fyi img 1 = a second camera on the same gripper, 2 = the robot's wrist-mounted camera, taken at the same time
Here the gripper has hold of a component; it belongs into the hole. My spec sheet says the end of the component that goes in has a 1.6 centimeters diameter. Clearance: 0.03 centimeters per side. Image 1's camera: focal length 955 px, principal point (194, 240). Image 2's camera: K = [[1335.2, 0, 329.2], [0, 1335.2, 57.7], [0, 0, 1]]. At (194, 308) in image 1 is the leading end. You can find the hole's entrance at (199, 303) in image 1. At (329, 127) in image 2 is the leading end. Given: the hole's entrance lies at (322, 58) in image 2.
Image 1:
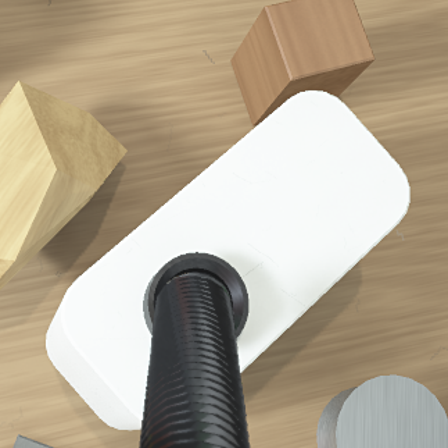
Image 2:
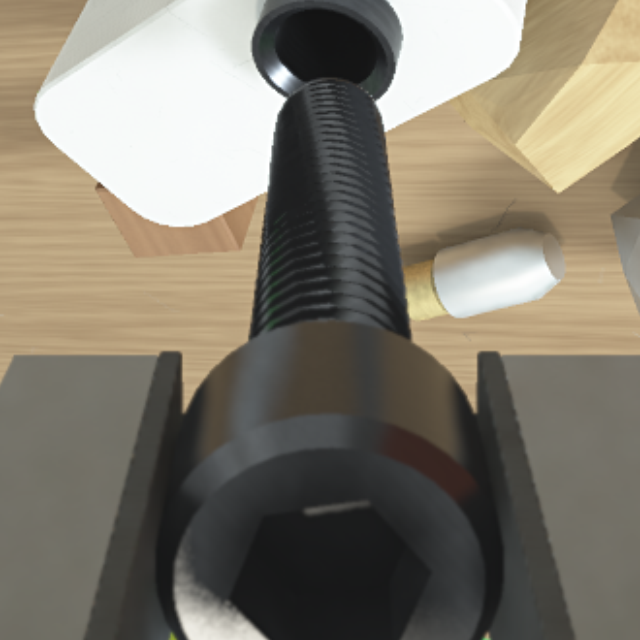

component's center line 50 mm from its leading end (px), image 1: (194, 414)
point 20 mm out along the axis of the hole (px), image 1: (219, 289)
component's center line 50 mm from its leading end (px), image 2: (329, 269)
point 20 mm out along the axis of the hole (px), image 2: (294, 147)
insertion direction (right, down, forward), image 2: [0.20, -0.65, 0.73]
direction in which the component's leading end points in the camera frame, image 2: [0.00, -0.26, 0.97]
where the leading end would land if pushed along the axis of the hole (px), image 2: (354, 44)
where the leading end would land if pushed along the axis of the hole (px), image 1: (177, 319)
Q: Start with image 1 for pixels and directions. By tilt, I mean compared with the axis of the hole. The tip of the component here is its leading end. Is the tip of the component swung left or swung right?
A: It's swung right.
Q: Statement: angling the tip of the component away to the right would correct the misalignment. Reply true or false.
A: false
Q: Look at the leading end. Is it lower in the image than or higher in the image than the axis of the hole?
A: lower
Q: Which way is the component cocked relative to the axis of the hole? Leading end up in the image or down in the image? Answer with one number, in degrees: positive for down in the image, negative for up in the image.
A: -27
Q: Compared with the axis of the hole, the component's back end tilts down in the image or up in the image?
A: down
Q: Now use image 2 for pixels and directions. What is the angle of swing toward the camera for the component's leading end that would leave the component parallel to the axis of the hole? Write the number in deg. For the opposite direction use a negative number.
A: 29
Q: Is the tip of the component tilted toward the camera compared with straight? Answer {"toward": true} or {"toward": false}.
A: {"toward": false}
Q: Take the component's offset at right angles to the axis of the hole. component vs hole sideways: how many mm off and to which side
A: 4.1 mm, right
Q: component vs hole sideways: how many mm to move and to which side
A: 4.1 mm, left
